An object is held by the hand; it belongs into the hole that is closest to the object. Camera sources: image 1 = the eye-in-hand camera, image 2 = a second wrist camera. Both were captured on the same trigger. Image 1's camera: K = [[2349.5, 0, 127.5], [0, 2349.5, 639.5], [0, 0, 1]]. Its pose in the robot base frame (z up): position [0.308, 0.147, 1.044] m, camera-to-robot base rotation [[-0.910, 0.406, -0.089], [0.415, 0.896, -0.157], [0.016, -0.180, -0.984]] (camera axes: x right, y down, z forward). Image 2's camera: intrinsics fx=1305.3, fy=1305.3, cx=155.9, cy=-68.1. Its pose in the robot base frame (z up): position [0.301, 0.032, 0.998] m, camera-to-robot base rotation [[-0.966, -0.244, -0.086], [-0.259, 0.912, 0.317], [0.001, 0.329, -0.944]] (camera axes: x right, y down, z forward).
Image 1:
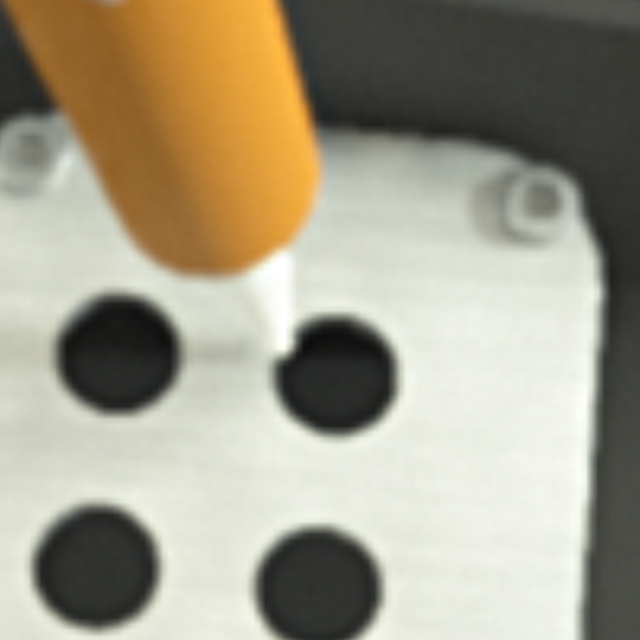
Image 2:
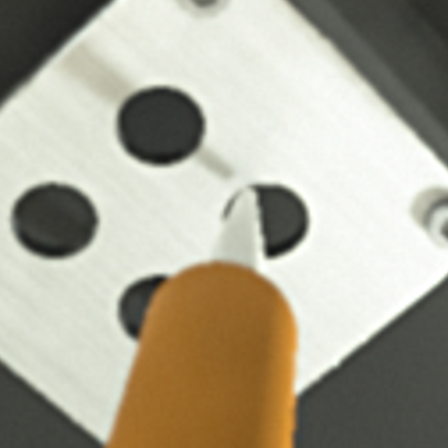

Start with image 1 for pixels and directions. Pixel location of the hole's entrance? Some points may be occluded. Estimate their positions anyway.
(336, 375)
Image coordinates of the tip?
(278, 344)
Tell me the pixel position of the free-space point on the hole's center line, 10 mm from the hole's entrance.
(350, 335)
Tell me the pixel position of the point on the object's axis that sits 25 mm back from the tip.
(231, 223)
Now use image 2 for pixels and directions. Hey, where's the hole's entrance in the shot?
(266, 221)
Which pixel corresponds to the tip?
(247, 195)
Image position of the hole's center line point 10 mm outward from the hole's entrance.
(273, 271)
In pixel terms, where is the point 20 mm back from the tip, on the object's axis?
(233, 272)
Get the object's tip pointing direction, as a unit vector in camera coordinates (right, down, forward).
[0.14, -0.18, 0.97]
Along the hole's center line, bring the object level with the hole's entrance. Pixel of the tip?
(246, 187)
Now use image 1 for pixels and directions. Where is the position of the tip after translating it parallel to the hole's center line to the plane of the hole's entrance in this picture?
(276, 351)
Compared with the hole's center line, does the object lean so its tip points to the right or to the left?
Right
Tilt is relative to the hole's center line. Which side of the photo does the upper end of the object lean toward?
The left.
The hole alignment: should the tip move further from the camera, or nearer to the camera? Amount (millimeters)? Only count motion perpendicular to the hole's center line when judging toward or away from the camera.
0 mm
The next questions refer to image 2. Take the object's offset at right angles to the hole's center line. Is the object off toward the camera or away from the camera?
toward the camera
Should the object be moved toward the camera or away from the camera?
away from the camera
